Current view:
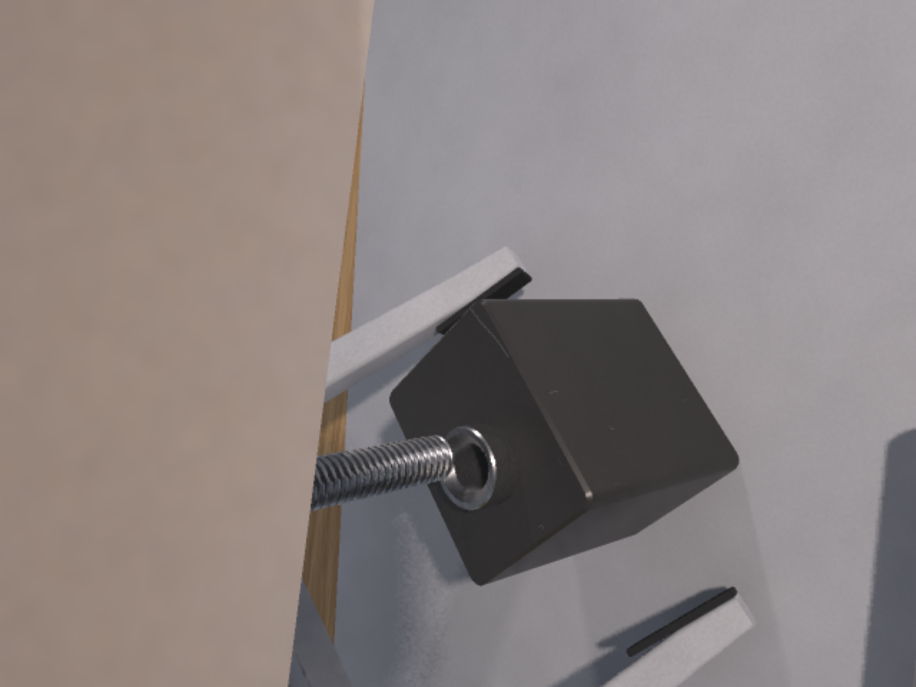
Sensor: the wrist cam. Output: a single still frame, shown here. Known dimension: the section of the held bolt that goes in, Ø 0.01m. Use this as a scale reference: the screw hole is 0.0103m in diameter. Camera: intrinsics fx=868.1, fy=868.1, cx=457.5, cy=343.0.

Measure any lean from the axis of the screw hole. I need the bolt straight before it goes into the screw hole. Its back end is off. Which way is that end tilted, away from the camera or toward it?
Toward the camera.
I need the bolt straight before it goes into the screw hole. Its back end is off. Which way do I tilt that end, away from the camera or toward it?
Away from the camera.
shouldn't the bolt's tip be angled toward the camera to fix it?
yes
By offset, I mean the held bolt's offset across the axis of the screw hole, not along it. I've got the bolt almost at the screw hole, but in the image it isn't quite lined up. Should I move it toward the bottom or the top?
bottom
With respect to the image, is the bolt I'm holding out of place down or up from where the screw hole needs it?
up
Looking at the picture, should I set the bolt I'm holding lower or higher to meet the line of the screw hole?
lower
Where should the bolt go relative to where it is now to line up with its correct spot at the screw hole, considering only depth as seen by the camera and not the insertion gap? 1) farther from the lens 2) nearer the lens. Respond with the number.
2
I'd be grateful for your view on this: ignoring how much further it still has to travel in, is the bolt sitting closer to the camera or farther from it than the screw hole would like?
farther
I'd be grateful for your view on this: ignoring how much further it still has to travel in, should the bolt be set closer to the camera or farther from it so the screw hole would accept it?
closer
